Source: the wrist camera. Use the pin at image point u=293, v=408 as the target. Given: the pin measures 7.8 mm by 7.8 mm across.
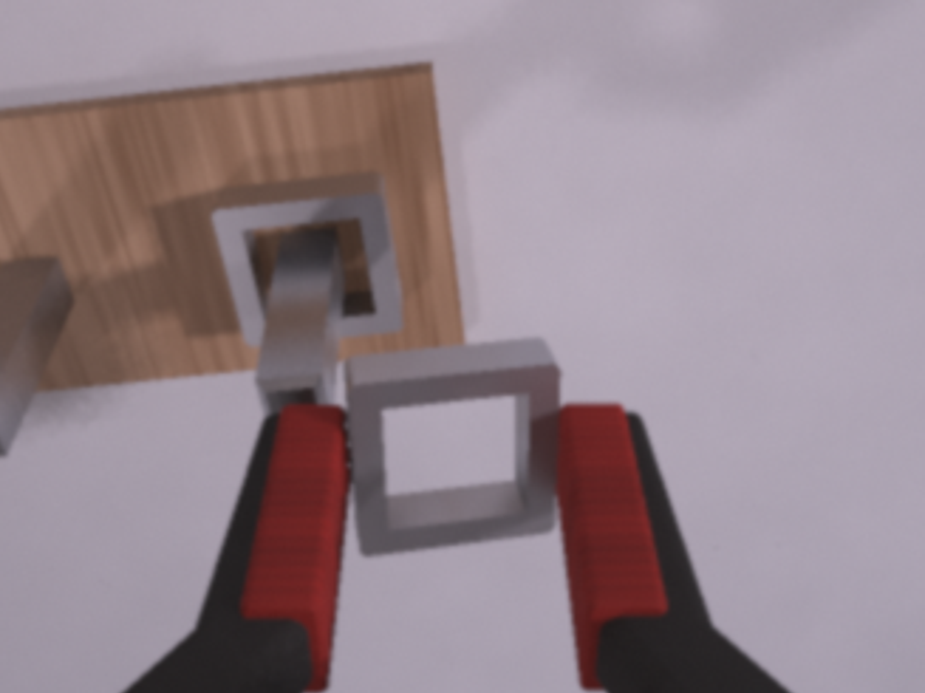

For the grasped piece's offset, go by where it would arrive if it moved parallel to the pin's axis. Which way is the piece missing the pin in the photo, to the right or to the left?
It's missing it to the right.
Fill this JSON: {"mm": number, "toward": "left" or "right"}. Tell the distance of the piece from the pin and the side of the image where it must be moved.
{"mm": 18.0, "toward": "left"}
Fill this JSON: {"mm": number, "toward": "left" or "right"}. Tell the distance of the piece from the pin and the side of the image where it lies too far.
{"mm": 18.0, "toward": "right"}
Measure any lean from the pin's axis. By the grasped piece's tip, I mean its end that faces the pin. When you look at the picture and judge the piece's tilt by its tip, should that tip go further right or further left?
The tip should go further right.
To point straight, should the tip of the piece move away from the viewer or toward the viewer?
toward
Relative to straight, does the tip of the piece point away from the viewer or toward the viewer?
away
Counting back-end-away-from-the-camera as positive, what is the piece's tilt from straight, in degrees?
-8.6 degrees
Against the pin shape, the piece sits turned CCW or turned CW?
CW
